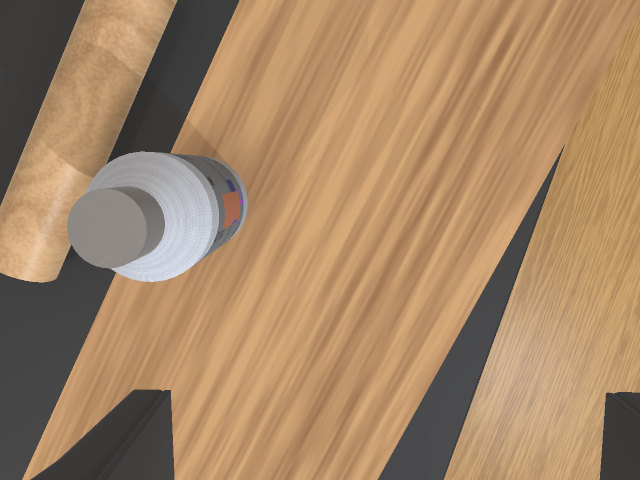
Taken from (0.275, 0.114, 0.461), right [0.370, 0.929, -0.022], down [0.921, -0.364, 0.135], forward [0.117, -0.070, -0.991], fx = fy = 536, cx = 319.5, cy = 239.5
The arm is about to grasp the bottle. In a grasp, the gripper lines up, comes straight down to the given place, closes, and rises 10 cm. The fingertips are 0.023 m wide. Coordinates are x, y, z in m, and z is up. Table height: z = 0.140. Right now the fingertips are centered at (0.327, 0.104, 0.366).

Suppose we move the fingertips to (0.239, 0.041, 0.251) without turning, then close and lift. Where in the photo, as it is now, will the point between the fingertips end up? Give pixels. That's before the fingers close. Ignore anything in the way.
(125, 151)

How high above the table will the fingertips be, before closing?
0.111 m

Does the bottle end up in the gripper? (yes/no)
no

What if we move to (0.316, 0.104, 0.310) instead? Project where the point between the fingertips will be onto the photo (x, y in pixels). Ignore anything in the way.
(352, 315)

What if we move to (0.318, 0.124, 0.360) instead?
(464, 356)
